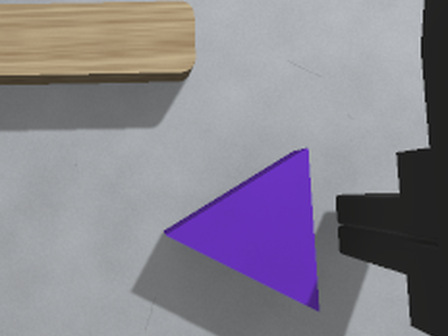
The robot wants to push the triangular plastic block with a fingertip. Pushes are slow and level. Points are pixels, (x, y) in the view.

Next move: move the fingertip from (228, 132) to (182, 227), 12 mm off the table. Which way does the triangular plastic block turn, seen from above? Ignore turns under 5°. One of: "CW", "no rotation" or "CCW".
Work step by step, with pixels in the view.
In the view, it goes mostly down.
The center of mass is at (258, 228).
The push's line passes left of the center of mass.
Pushing down, left of the center of mass, turns it counterclockwise.
Answer: CCW
